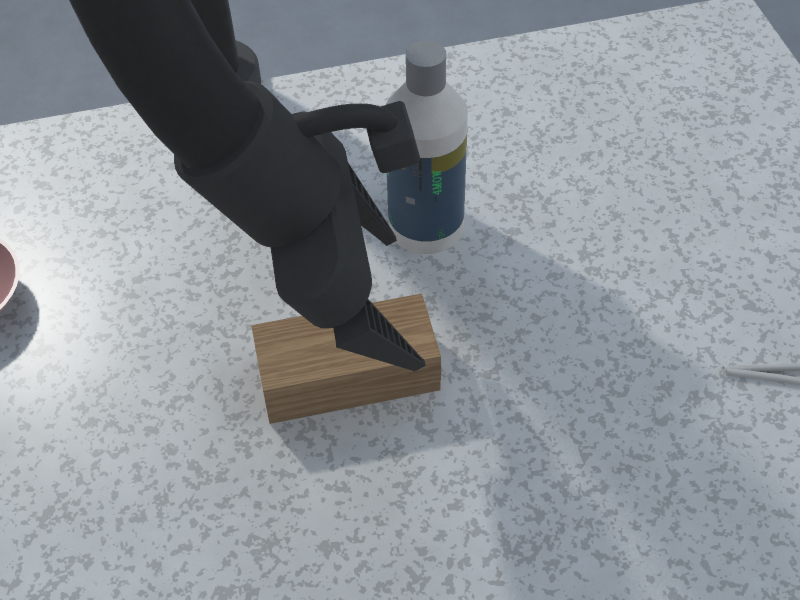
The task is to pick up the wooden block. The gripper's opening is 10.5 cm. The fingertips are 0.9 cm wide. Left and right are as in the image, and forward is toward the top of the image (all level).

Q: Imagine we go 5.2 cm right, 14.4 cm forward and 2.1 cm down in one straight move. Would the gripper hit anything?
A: Yes.
